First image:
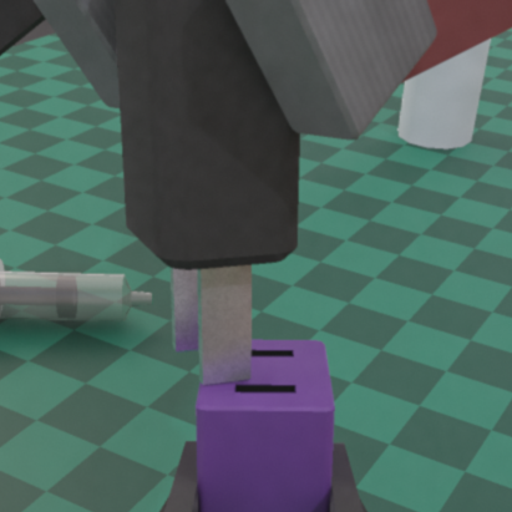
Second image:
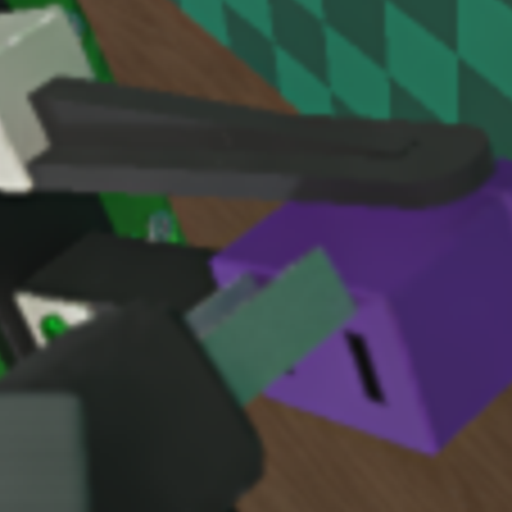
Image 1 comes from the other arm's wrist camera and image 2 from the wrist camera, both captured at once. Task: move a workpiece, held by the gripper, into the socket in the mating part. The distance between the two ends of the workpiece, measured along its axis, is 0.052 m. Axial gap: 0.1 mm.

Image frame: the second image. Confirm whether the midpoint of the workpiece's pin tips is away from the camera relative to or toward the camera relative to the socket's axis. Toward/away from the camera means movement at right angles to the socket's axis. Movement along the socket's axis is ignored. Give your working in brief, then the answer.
The second image: tip at [300, 289], socket at [317, 353]
The first image: tip at [210, 365], socket at [265, 370]
Let g be the gap along the axis, d the offset away from the second image's camera, and s the offset downward in the second image
s ≈ -5.4 mm
In the second image it looks -2.3 mm out along the axis: 0.88 g + 0.48 d + 0.01 s = -2.3
In the first image it looks 0.6 mm out along the axis: 0.93 g - 0.3 d + 0.2 s = 0.6
Solving: g = 0.2 mm, d = -5.0 mm
Final answer: toward
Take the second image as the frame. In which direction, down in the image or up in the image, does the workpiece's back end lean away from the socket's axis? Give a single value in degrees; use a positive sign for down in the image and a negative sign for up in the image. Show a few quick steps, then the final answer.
Tip at [300, 289]
20 mm back along its center line: [133, 420]
If it were straight, that would be at [133, 420]
The difference has a component of 0.0 px down in the image
At about 12.22 px/mm, that's 0.0 / 12.22 = 0.0 mm
Its back end leans asin(0.0 / 20) = 0° that way
Final answer: 0
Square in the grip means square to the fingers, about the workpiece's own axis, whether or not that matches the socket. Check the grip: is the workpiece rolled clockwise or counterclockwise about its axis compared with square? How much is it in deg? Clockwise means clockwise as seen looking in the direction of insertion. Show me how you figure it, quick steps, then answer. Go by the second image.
Across its tip, its midline runs from [281, 259] to [318, 319]
Square in the fingers, that would run from [275, 264] to [324, 315]
So it's rolled about 24° clockwise
Final answer: clockwise, 24 deg
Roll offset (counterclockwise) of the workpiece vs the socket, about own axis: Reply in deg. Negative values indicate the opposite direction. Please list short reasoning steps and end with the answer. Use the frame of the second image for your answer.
Across its tip, its midline runs from [281, 259] to [318, 319]
Matched to the socket, that would run from [288, 258] to [311, 319]
So it's rolled about 20° counterclockwise
Final answer: +20
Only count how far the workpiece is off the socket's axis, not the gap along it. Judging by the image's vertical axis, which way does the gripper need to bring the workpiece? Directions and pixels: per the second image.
Down
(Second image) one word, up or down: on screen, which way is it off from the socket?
up
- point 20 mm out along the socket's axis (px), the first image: [267, 214]
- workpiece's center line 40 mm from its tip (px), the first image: [205, 31]
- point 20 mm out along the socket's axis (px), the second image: [158, 483]
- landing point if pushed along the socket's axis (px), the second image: [301, 288]
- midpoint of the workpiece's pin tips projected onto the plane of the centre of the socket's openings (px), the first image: [210, 366]
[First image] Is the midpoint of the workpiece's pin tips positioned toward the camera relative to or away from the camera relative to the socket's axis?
away
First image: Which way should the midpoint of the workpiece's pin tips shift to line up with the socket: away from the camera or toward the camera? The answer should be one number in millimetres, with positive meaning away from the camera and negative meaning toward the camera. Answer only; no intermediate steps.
-1.4
